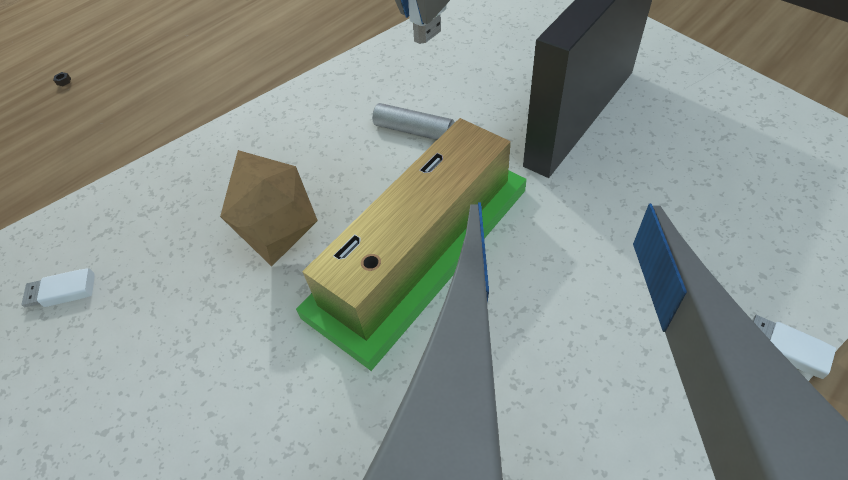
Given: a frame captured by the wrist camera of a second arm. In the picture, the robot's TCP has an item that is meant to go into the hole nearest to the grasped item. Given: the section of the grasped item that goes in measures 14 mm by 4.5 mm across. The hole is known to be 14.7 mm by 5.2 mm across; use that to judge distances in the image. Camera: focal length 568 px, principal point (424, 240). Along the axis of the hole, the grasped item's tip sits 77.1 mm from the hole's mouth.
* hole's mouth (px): (432, 163)
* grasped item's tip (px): (429, 35)
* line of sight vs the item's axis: 58°
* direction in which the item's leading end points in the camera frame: [0.05, 0.61, 0.79]
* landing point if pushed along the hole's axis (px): (438, 167)
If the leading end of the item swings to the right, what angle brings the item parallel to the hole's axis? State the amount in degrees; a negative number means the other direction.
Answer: 1
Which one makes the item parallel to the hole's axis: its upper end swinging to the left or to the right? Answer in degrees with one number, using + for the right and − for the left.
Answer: -1
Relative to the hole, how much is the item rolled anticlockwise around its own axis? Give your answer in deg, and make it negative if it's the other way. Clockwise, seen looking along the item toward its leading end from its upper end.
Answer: -1
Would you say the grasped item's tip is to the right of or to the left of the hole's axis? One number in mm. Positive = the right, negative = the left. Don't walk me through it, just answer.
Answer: 2.9
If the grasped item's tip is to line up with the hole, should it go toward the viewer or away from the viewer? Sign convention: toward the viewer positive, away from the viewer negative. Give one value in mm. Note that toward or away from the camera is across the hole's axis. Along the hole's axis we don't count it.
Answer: -2.8
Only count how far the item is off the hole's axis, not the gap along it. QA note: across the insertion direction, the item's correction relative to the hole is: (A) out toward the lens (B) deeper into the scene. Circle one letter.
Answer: B
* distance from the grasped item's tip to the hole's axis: 4.1 mm
